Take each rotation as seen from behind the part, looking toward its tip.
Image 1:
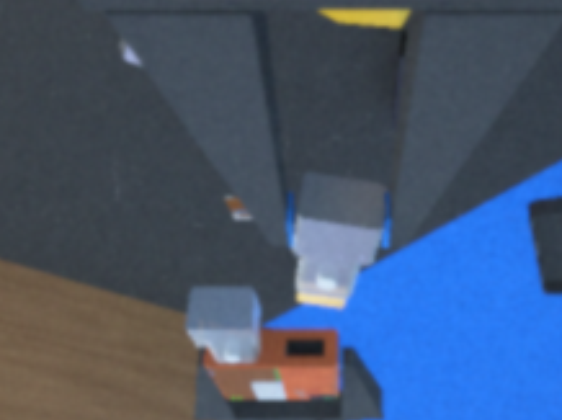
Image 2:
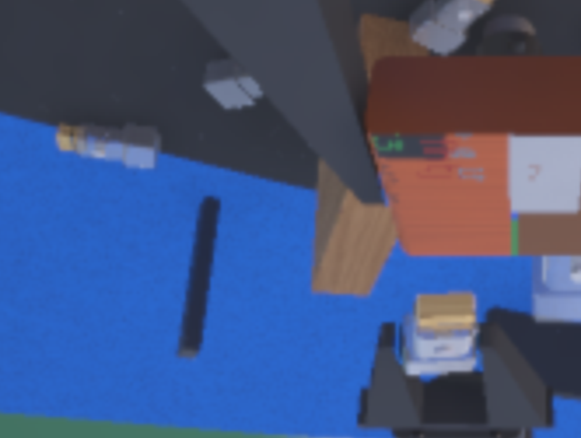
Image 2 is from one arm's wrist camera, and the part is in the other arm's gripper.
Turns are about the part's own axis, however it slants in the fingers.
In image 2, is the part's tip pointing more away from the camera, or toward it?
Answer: Toward
